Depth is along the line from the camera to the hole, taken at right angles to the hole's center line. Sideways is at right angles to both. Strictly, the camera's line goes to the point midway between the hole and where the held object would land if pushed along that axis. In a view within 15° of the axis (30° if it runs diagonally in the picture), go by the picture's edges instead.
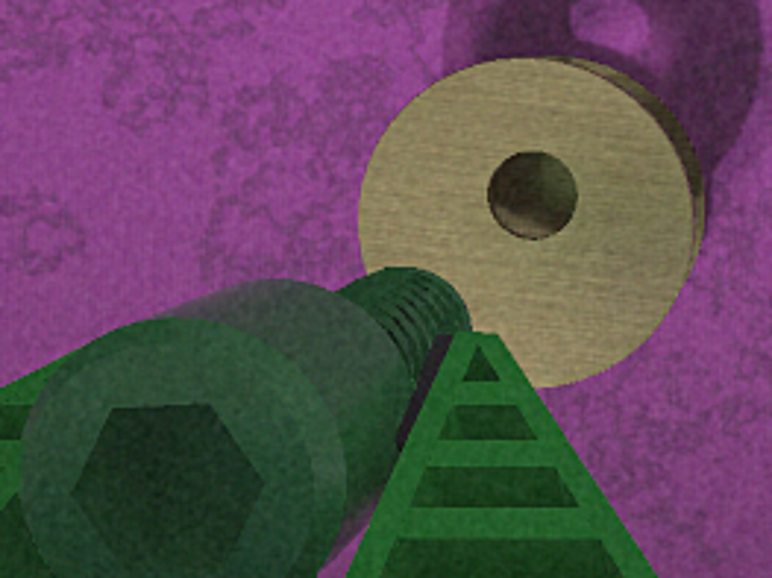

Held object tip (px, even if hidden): (407, 331)
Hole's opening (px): (532, 195)
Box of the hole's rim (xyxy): [487, 150, 577, 239]
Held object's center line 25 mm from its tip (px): (320, 388)
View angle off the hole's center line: 18°
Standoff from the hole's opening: 81.8 mm
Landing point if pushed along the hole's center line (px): (554, 229)
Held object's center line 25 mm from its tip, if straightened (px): (322, 390)
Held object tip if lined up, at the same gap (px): (373, 278)
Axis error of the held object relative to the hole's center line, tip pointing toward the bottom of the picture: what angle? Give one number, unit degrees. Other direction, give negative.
1
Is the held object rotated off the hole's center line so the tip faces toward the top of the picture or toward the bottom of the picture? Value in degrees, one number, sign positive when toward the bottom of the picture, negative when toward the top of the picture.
1
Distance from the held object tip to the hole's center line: 9.0 mm
